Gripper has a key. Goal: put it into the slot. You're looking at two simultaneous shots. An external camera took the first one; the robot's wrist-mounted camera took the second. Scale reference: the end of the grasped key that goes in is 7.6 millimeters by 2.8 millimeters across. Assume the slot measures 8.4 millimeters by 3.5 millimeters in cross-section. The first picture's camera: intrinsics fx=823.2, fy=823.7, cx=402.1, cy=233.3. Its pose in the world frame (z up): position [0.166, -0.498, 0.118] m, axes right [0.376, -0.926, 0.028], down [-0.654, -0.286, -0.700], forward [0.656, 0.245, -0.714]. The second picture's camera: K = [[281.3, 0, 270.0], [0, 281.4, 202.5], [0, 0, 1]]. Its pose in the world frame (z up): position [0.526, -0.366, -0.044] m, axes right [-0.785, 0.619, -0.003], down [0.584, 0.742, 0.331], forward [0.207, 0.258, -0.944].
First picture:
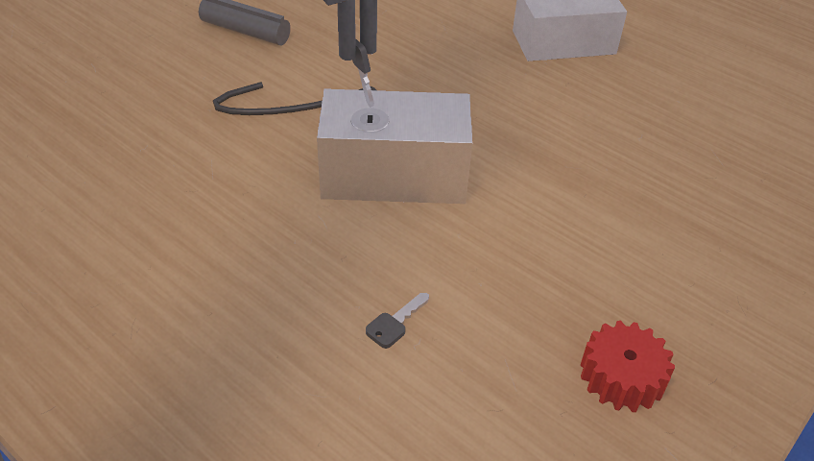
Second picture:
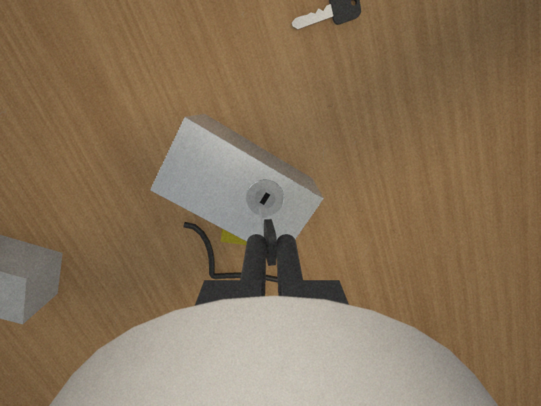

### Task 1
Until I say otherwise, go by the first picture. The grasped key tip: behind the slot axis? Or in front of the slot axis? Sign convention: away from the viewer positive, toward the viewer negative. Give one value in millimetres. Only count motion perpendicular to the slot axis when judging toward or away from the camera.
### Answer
3.6
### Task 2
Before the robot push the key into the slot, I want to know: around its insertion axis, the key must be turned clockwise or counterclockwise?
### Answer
Clockwise
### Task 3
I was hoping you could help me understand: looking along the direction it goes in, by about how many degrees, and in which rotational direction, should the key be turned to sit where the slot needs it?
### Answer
31° clockwise
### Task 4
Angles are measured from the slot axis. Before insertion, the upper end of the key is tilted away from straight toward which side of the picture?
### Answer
Left
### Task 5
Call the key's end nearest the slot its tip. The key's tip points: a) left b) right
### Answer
b
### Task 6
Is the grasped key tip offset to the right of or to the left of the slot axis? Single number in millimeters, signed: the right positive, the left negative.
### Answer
0.7
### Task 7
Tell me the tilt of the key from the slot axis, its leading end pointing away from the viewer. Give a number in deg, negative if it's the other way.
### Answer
-3
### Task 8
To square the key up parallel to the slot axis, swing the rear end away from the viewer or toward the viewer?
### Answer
Toward
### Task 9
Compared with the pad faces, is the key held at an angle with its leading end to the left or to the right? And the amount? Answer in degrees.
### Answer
8 degrees right
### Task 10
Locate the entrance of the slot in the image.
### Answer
[370, 119]
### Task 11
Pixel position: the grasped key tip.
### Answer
[371, 105]
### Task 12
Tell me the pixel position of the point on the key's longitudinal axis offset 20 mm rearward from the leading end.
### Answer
[365, 80]
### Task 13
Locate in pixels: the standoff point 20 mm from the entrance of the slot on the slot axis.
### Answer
[370, 94]
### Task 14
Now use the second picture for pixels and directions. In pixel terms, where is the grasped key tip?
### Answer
[261, 207]
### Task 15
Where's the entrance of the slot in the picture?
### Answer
[264, 198]
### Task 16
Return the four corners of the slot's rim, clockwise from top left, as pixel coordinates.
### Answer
[265, 192], [270, 194], [264, 205], [259, 202]
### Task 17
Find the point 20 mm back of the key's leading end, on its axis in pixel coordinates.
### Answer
[265, 223]
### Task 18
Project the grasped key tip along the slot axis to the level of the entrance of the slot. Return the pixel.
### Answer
[261, 202]
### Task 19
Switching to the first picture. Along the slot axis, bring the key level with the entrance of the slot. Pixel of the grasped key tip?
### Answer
[371, 115]
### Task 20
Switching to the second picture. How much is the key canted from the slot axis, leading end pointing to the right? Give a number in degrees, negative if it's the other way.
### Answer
-9
